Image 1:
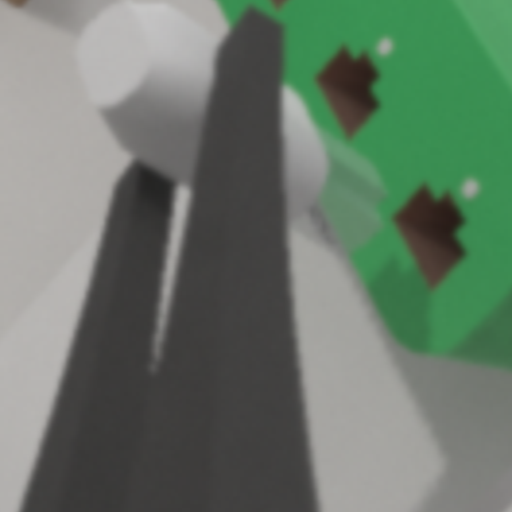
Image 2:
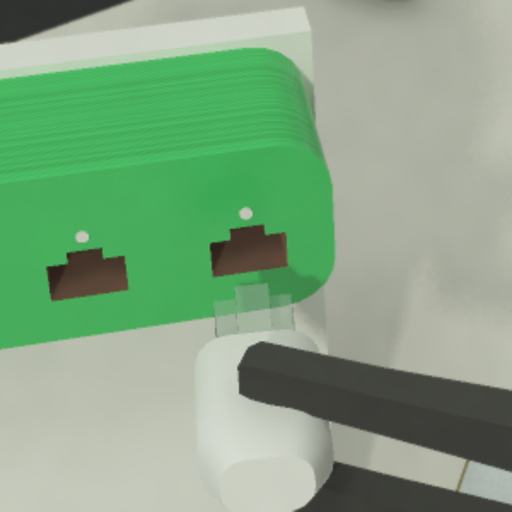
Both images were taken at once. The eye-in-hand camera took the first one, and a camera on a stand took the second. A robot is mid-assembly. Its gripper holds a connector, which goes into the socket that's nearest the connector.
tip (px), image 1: (348, 208)
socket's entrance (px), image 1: (428, 235)
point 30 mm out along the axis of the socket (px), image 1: (262, 193)
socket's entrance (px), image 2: (249, 254)
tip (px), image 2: (253, 315)
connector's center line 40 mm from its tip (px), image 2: (266, 465)
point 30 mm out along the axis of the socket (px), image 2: (277, 384)
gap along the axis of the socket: 14.4 mm
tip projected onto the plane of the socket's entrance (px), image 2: (241, 256)
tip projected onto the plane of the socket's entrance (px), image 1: (423, 227)
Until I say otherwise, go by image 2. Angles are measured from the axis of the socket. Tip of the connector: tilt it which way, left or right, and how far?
3.7° to the left
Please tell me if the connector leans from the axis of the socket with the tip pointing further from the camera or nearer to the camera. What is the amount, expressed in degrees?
further, 12.0°
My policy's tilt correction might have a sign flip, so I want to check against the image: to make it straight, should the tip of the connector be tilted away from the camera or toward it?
The tip should be tilted toward the camera.
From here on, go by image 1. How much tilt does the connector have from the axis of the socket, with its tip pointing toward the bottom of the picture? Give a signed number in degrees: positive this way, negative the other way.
12.1
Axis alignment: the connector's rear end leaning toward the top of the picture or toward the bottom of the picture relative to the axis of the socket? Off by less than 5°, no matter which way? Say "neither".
up
